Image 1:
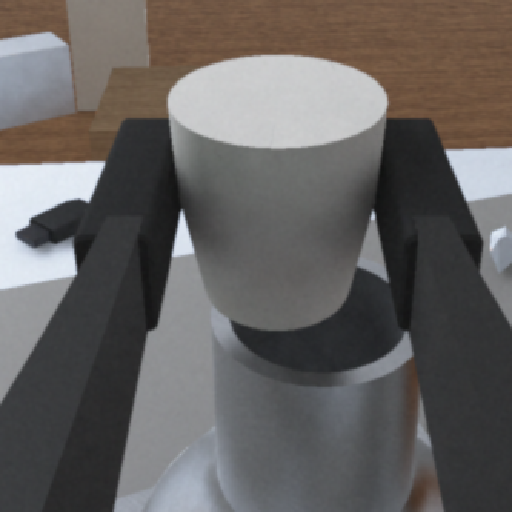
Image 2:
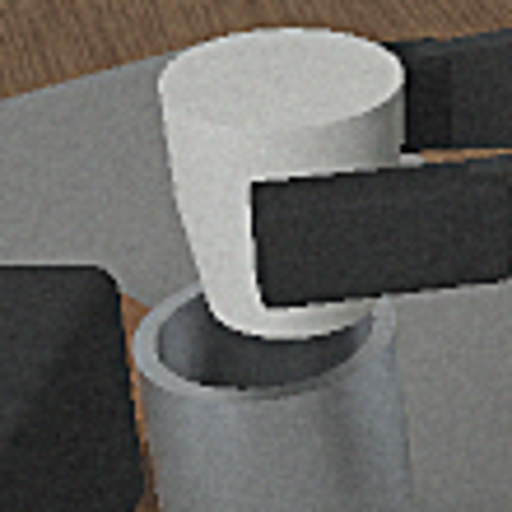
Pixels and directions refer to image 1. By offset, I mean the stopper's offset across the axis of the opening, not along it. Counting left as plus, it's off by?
7.1 mm

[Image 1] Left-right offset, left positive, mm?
7.1 mm

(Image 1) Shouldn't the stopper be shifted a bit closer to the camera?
No

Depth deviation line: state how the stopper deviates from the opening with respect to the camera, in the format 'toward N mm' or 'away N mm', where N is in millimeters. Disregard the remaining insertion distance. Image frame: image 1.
toward 4.7 mm

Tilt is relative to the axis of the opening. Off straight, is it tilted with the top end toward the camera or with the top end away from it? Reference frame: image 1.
Top toward

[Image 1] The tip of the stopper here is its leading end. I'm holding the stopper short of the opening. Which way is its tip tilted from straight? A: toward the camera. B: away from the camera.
B
